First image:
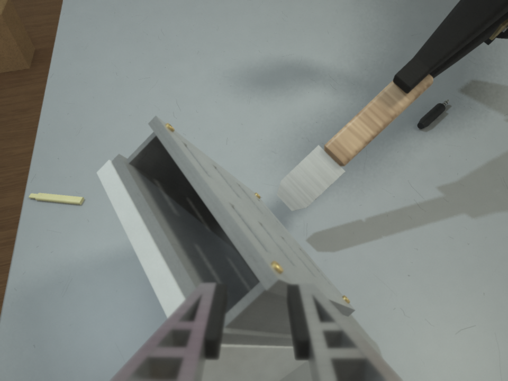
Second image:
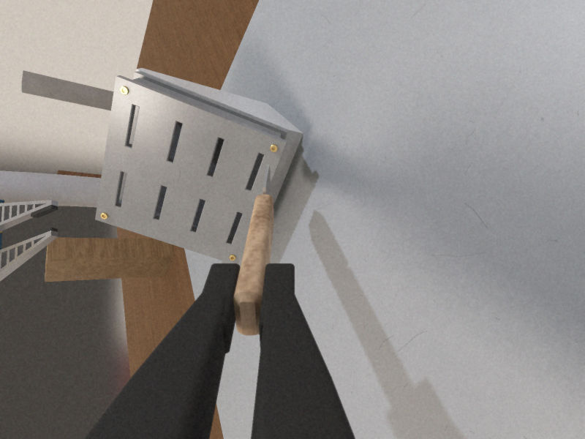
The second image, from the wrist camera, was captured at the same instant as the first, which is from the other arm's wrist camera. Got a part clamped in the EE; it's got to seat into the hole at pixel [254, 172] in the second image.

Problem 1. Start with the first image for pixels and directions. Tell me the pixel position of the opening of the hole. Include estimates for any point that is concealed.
(269, 213)
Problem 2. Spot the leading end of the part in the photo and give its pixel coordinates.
(284, 202)
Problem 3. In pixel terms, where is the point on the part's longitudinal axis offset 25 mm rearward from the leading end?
(314, 174)
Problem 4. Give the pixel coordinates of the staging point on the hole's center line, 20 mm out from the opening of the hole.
(294, 189)
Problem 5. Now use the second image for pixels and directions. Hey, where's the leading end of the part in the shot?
(269, 178)
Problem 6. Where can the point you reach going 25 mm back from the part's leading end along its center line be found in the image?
(267, 196)
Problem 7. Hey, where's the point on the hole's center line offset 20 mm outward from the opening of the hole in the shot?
(250, 185)
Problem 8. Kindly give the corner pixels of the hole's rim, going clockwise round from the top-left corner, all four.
(258, 152), (264, 155), (250, 191), (245, 189)
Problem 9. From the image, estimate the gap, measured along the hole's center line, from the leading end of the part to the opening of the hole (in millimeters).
10
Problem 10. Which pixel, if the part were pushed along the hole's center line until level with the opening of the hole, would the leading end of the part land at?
(270, 172)
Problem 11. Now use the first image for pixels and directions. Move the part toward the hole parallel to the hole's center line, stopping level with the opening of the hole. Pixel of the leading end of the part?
(272, 213)
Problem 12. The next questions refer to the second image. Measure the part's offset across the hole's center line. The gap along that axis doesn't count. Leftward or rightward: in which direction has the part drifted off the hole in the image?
Rightward
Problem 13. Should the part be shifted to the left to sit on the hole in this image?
Yes
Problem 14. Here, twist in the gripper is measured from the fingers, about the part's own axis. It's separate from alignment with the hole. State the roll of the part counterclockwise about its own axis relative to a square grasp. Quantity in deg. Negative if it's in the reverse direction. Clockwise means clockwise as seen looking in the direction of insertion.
0.0
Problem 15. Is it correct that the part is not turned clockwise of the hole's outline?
Yes
